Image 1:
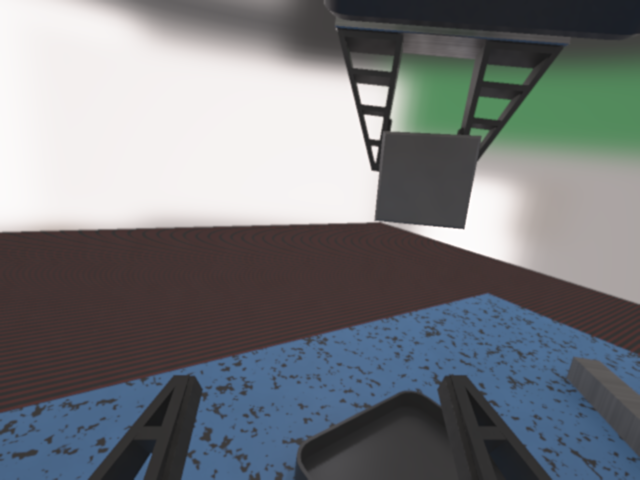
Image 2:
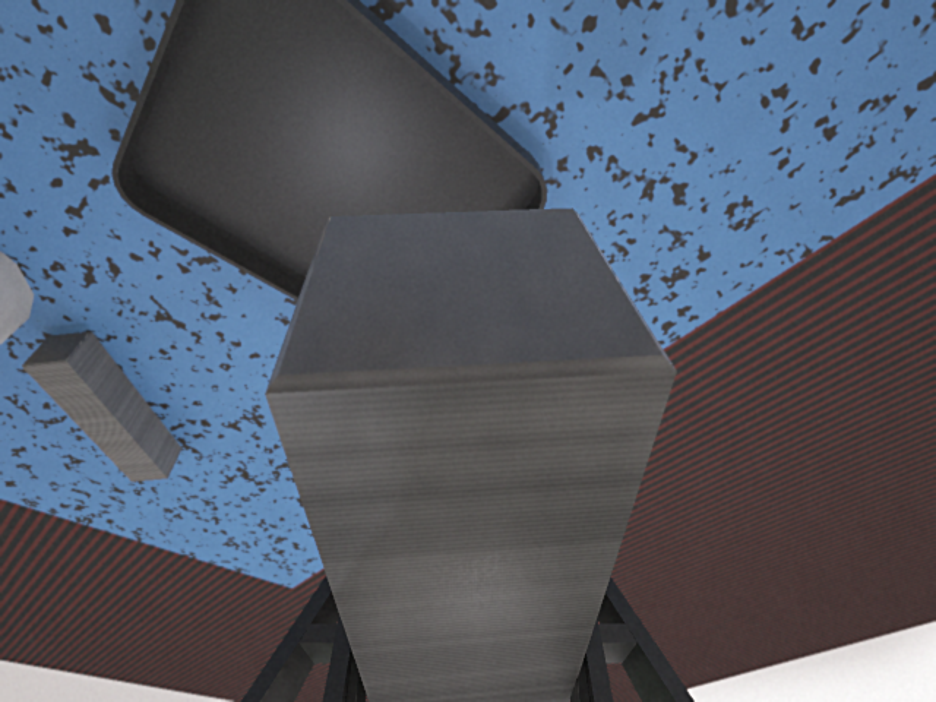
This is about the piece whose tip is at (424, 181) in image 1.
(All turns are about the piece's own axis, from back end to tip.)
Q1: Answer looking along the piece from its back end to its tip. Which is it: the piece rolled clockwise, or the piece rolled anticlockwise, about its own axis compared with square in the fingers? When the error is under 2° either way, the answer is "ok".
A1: clockwise
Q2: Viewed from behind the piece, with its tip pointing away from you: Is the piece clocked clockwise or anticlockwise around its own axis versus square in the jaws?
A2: clockwise
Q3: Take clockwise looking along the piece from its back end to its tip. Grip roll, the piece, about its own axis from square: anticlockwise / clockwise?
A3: clockwise
